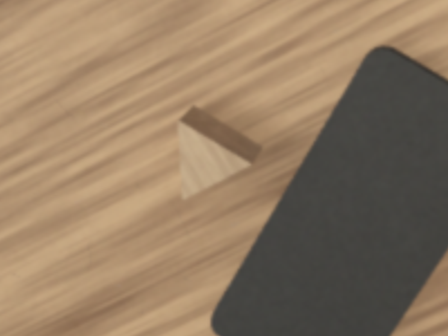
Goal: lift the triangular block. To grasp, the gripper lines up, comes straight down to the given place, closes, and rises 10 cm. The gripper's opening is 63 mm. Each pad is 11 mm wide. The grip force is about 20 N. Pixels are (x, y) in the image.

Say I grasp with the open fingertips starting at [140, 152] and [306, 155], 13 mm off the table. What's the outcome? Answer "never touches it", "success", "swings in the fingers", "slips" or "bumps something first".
success
